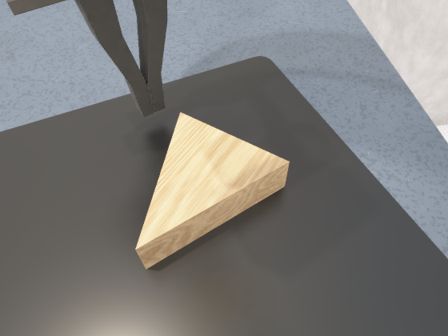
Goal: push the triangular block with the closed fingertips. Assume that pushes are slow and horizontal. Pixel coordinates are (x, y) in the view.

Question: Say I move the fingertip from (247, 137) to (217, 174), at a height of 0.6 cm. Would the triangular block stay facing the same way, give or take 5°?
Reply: Yes
